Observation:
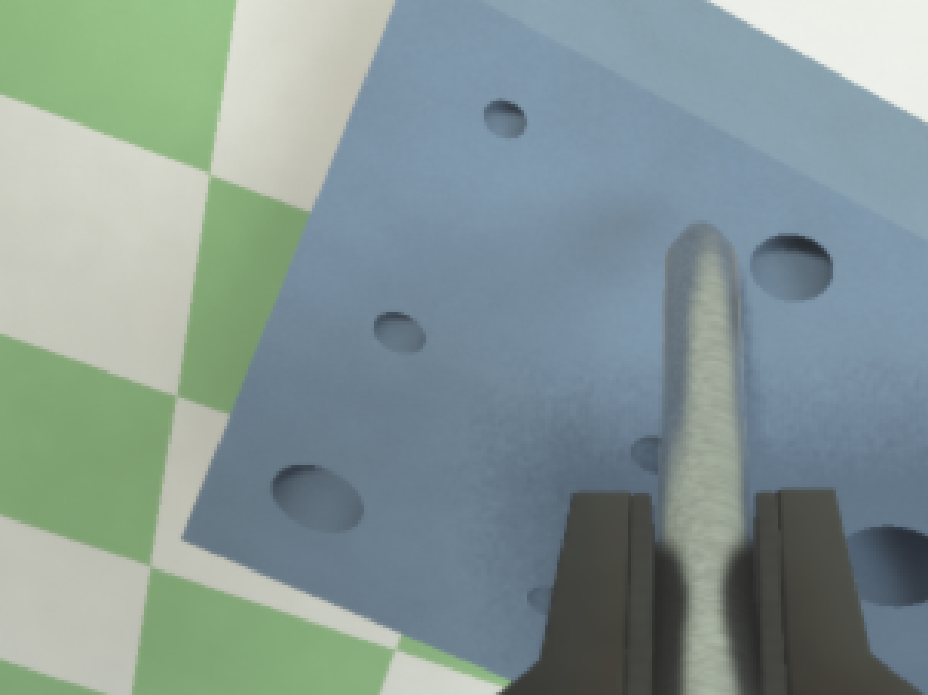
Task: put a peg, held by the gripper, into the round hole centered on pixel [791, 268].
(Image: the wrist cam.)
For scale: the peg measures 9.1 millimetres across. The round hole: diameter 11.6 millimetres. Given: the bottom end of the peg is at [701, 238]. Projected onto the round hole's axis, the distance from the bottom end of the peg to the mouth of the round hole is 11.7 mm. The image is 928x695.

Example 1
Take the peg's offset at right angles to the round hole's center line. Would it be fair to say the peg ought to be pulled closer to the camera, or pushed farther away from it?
pushed
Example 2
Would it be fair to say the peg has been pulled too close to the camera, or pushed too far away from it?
pulled
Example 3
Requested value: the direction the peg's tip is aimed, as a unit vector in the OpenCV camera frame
[-0.03, -0.58, 0.81]
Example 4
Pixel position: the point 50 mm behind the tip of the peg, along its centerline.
[704, 518]
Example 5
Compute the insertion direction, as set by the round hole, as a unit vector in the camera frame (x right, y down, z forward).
[0.13, -0.61, 0.78]
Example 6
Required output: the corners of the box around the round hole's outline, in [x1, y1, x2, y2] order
[750, 233, 833, 301]
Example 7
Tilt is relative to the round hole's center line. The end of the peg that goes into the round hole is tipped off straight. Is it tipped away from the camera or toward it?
away
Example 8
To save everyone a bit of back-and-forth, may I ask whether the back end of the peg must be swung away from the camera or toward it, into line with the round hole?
Away
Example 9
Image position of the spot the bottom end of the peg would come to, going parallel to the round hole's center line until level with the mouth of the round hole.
[714, 188]
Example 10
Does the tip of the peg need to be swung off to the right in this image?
Yes.
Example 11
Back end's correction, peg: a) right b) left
b
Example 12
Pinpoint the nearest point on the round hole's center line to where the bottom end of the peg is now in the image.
[782, 320]
